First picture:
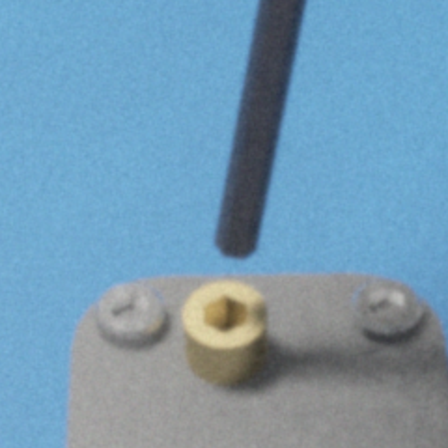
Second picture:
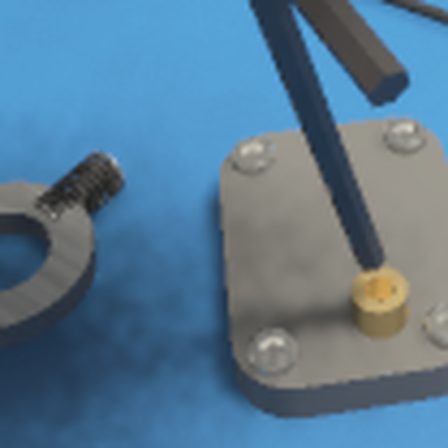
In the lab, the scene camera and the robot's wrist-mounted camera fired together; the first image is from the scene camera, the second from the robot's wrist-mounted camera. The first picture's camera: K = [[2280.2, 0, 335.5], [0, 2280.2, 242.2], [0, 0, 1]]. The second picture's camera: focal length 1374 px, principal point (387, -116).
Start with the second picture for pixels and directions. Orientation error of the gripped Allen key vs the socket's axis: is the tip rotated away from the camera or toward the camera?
Away

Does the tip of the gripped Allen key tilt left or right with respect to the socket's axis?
Right

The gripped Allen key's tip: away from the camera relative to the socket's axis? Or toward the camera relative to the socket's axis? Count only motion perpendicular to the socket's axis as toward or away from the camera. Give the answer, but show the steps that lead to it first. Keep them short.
The second picture: tip at (371, 260), socket at (379, 289)
The first picture: tip at (234, 249), socket at (225, 314)
Let g be the gap along the axis, d the offset away from the second picture's camera, and s the offset to the right in the second picture
s ≈ -0.8 mm
In the second picture it looks 3.7 mm out along the axis: 0.62 g + 0.78 d = 3.7
In the first picture it looks 5.7 mm out along the axis: 0.63 g - 0.77 d + 0.1 s = 5.7
Solving: g = 7.6 mm, d = -1.3 mm
=> Toward

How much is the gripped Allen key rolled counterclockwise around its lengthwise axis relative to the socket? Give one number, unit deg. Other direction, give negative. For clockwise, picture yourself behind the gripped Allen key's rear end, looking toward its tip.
23
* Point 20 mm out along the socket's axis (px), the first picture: (220, 165)
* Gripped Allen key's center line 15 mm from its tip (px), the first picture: (261, 109)
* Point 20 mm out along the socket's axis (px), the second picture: (374, 188)
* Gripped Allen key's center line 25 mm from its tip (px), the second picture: (335, 169)
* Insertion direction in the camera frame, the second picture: [0.03, 0.82, 0.57]
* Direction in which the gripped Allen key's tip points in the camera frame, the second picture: [0.16, 0.64, 0.75]
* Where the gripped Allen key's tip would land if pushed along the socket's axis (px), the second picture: (373, 297)
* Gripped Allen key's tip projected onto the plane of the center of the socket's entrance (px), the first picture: (236, 303)

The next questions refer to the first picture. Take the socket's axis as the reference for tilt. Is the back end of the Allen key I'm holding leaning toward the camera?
No.

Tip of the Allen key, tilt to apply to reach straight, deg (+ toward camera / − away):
-13°
